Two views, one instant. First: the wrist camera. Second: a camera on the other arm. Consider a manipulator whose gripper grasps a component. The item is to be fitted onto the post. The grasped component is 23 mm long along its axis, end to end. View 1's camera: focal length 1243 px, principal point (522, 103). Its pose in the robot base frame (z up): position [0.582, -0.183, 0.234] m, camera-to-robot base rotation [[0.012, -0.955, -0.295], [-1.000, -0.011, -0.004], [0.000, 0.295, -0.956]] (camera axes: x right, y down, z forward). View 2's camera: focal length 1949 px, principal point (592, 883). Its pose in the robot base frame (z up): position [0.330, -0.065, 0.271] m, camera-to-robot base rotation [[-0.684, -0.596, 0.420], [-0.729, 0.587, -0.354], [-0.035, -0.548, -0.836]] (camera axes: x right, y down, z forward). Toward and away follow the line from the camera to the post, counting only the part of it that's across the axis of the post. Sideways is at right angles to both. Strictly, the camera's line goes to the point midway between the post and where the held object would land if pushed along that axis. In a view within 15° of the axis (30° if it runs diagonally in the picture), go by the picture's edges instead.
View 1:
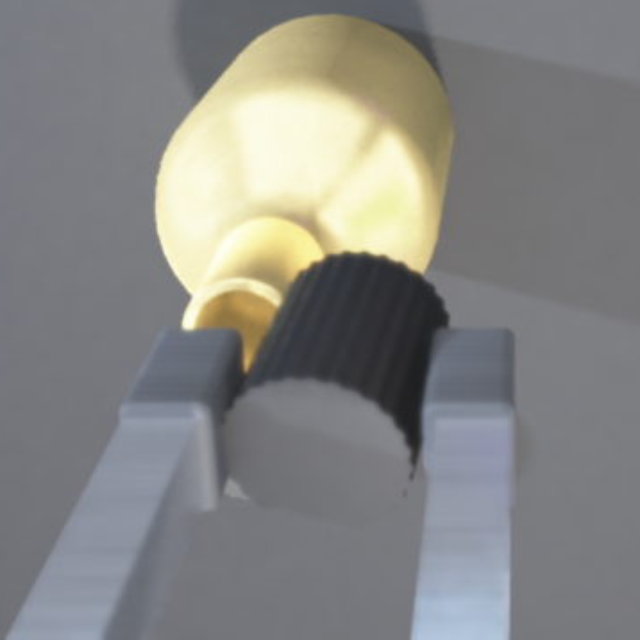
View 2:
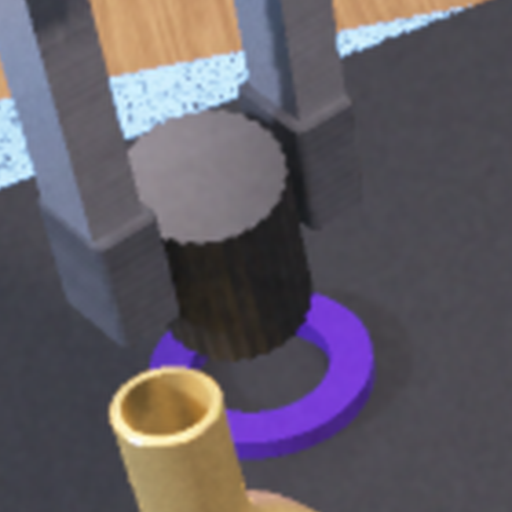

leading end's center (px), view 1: (366, 322)
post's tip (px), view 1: (241, 333)
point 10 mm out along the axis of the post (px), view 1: (222, 375)
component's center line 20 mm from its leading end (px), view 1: (321, 439)
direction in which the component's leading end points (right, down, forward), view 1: [0.12, -0.45, 0.89]
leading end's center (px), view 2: (236, 297)
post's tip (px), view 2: (165, 404)
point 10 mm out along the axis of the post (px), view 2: (148, 343)
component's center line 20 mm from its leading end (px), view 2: (207, 190)
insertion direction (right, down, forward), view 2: [0.04, 0.55, 0.84]
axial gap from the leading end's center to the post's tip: 5.1 mm
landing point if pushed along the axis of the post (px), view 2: (243, 328)
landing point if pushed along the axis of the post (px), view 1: (371, 302)
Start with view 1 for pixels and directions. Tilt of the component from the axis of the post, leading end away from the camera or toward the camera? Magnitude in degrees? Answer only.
toward, 11°
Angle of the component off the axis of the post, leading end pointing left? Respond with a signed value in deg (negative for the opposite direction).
-3
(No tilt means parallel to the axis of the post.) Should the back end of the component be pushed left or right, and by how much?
Right, 3°
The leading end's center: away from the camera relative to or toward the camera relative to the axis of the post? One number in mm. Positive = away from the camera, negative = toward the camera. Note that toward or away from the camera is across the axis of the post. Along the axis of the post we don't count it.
-9.6
